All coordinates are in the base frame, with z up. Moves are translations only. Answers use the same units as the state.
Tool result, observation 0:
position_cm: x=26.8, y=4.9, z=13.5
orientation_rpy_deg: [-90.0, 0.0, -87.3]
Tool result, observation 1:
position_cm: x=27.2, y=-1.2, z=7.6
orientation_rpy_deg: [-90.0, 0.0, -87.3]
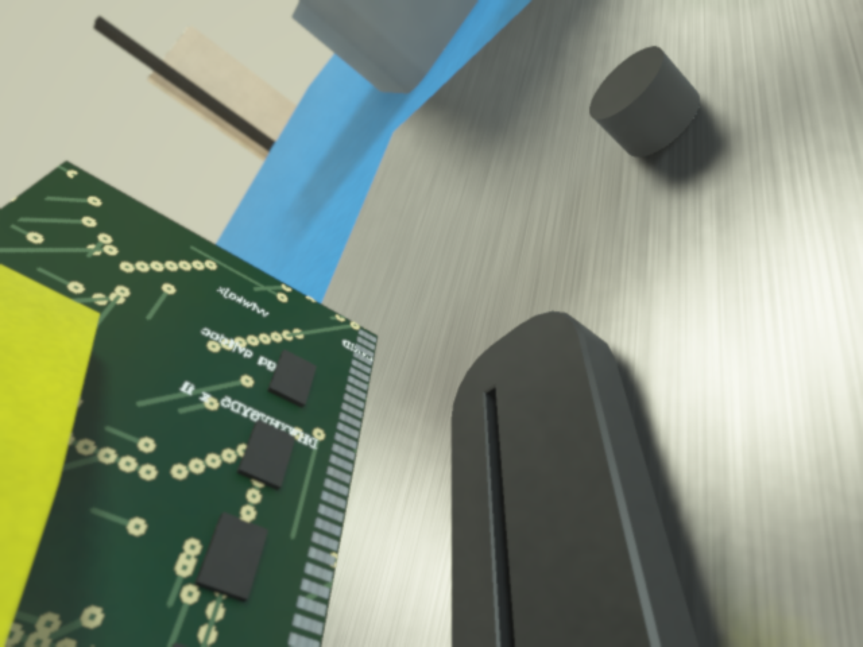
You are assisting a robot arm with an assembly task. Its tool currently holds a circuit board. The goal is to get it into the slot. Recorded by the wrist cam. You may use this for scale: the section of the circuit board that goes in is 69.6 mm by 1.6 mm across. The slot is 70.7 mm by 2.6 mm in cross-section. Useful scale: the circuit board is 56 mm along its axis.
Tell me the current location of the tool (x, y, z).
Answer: x=27.2, y=-1.2, z=7.6
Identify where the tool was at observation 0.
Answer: x=26.8, y=4.9, z=13.5
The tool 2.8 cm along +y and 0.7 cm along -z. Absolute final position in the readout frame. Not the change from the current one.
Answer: x=27.2, y=1.6, z=6.9
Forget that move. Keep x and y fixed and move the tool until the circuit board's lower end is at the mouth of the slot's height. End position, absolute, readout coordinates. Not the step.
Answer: x=27.2, y=-1.2, z=5.4
